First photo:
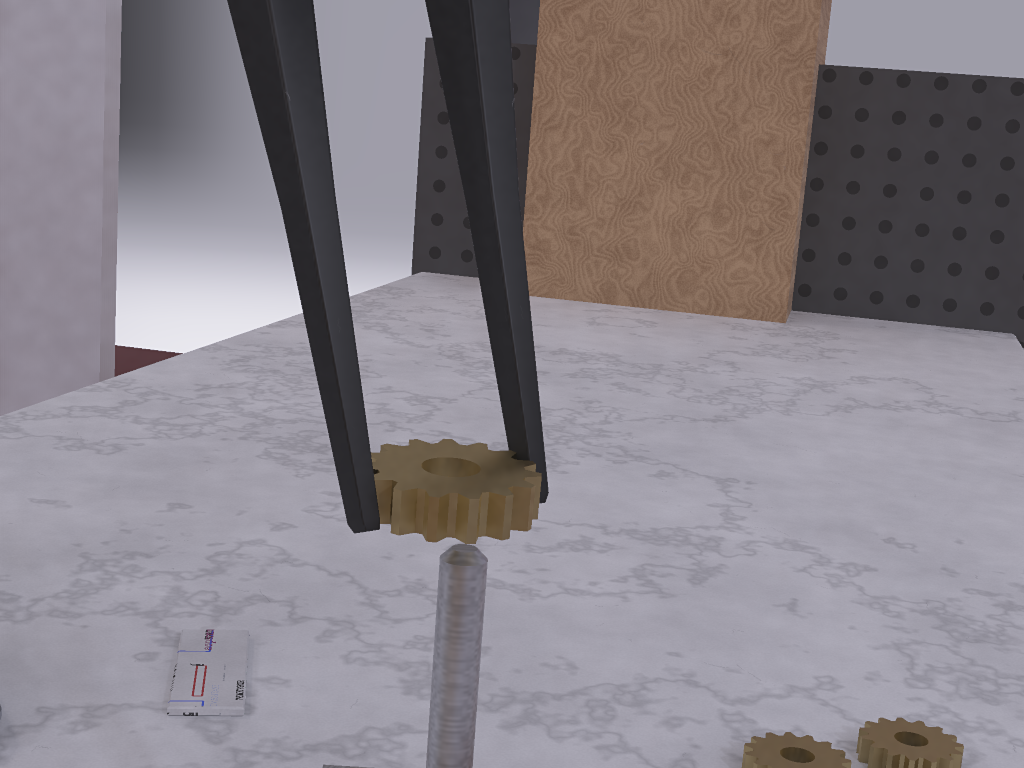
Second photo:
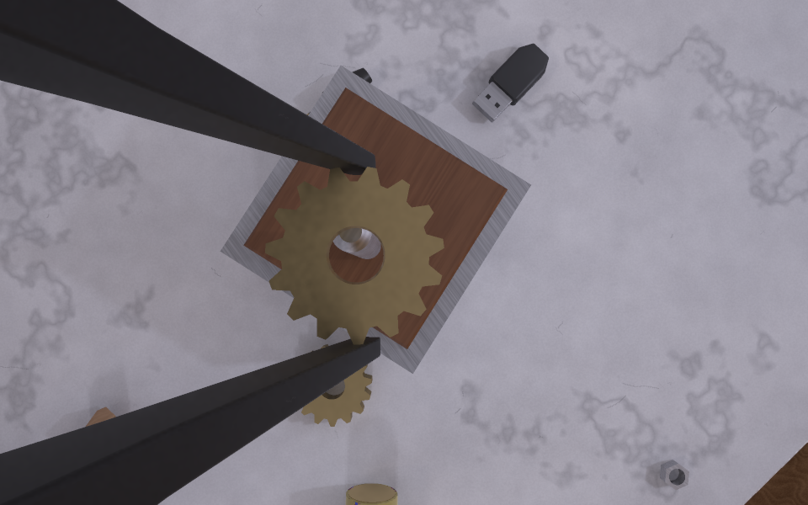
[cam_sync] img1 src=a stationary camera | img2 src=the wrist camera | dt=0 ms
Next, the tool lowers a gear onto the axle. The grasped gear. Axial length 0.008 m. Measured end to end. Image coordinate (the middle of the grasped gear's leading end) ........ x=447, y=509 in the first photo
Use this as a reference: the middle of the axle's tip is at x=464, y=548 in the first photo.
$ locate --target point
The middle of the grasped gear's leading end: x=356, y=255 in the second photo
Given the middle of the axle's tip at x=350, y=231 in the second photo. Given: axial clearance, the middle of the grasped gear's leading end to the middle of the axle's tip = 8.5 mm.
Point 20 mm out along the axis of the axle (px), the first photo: x=471, y=443
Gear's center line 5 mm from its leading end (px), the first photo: x=449, y=483
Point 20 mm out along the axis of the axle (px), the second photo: x=340, y=222
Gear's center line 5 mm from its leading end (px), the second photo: x=356, y=255
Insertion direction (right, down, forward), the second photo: [-0.01, 0.04, 1.00]
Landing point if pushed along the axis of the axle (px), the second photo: x=359, y=256
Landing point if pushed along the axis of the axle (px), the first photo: x=444, y=554
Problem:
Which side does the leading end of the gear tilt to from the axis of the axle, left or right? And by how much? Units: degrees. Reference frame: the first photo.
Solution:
0°
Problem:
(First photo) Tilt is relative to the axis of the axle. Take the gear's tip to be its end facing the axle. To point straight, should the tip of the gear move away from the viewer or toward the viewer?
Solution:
toward
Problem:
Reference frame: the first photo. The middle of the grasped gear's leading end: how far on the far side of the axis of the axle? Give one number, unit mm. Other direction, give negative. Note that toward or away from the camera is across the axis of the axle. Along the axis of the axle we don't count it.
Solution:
-5
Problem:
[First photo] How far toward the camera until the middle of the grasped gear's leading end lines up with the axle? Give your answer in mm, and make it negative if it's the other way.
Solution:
-5
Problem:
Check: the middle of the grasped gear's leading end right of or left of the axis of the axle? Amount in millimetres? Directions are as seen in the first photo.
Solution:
Left, 4 mm
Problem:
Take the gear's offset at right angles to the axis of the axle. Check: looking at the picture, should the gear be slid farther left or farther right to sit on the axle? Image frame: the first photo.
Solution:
Farther right
